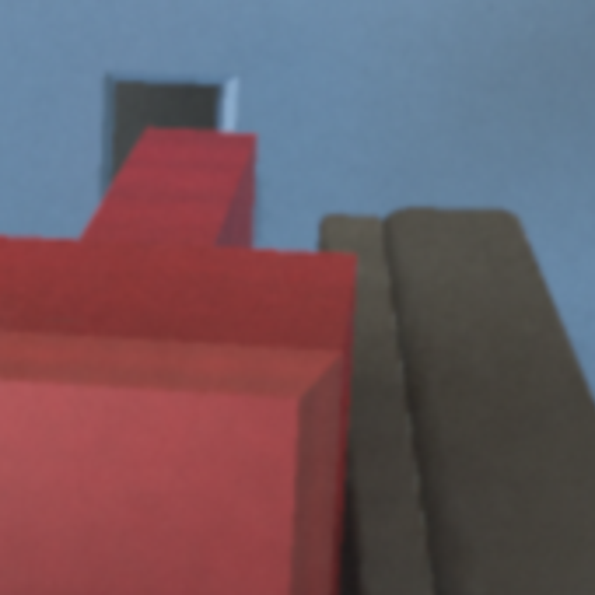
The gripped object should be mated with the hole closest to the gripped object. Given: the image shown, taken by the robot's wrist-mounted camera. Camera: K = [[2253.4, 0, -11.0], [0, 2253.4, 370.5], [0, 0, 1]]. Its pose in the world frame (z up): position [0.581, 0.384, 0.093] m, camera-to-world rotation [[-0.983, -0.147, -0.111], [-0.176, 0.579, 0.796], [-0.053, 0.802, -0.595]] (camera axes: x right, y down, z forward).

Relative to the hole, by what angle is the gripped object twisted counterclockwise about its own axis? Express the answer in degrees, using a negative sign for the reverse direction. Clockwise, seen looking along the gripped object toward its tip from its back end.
1
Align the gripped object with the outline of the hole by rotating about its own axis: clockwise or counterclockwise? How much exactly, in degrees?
clockwise, 1°
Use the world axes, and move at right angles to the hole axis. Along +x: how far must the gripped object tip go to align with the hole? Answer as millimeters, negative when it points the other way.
1
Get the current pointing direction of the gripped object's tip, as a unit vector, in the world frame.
[-0.25, 0.53, -0.81]
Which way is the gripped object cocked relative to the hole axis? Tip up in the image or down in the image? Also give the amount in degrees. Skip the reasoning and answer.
down, 1°
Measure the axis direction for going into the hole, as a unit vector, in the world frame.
[-0.10, 0.56, -0.82]
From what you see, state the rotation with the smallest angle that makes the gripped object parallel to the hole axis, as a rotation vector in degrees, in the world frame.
[1, -7, -5]
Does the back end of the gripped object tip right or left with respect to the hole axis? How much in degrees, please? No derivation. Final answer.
left, 8°
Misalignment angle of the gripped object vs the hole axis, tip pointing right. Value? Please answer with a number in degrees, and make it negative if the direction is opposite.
8
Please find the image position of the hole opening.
[164, 200]
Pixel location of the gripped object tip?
[197, 251]
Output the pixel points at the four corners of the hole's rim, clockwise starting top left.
[115, 82], [226, 86], [212, 315], [105, 311]
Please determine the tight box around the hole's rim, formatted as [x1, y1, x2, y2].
[105, 82, 226, 315]
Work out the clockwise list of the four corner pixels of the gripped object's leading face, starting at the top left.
[146, 128], [257, 133], [247, 372], [140, 365]
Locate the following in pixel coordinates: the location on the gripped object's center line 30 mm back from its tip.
[89, 514]
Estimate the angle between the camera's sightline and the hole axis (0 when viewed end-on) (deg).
14°
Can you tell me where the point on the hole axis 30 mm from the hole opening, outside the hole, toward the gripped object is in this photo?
[188, 430]
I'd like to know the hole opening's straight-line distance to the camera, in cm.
10.2 cm
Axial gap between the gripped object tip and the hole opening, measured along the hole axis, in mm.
Hard to tell when looking along the axis: roughly 3 to 15 mm. A look from the side would settle it.
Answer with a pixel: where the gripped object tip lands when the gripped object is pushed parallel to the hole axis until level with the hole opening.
[190, 202]
